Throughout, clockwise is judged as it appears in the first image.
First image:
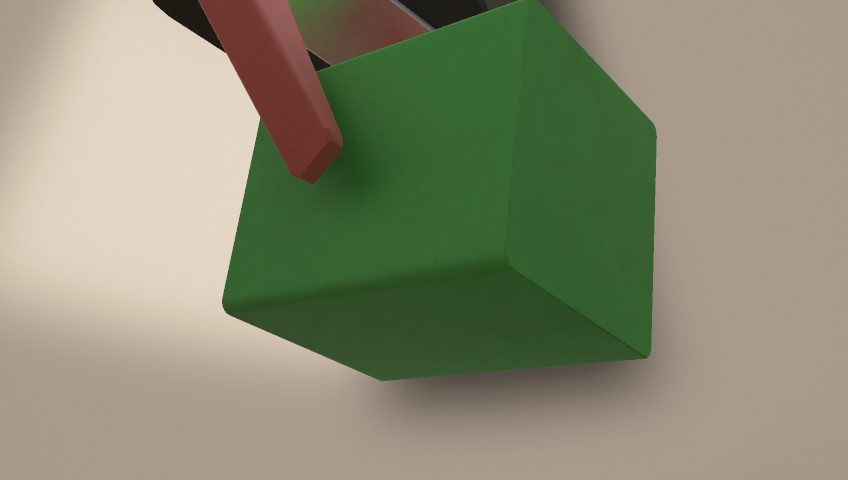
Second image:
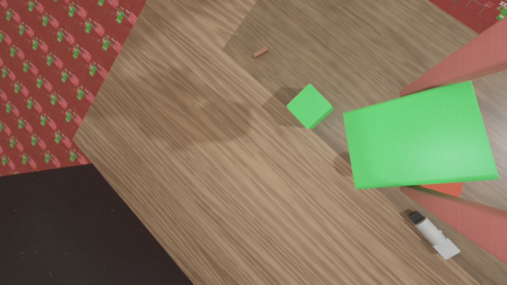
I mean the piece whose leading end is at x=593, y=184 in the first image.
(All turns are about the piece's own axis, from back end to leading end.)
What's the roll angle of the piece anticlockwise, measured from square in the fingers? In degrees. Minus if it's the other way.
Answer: 6

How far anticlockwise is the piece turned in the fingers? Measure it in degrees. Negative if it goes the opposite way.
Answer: 6
